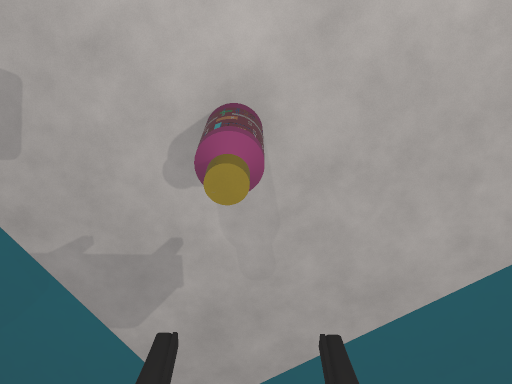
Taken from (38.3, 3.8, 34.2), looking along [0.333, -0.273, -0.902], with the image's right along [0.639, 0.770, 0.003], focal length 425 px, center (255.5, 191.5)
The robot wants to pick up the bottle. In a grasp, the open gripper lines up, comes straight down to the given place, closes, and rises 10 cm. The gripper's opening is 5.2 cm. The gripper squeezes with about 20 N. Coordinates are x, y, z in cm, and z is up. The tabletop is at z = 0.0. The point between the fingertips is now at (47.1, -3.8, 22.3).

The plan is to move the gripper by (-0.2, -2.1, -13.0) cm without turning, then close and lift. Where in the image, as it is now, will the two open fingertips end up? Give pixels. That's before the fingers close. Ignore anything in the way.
(184, 205) and (263, 206)

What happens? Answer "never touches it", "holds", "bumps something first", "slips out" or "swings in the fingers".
never touches it

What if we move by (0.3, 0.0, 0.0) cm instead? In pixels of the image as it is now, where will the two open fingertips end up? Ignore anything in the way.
(183, 342) and (323, 344)

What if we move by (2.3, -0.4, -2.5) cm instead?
(217, 330) and (334, 332)

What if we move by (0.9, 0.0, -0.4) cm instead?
(197, 345) and (332, 346)

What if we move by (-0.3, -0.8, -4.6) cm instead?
(177, 271) and (288, 272)
